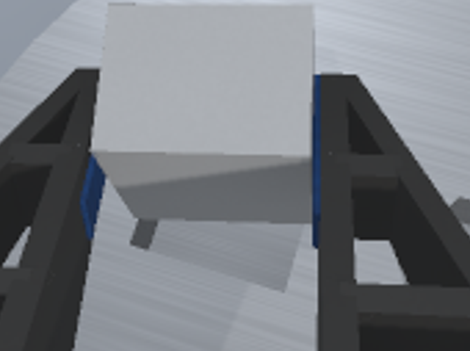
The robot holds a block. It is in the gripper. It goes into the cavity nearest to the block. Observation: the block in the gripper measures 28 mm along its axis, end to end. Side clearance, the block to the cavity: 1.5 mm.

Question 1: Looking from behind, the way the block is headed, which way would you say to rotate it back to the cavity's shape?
Clockwise.
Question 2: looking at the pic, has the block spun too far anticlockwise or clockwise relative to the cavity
anticlockwise
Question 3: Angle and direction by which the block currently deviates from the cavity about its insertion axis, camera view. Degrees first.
14.7° counterclockwise
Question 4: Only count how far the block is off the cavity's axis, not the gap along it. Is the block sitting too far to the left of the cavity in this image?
No
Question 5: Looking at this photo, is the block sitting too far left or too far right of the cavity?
It's sitting too far right.
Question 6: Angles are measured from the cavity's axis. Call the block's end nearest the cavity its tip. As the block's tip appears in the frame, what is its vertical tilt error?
Tip tilted down
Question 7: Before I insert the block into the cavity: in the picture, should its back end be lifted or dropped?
Dropped
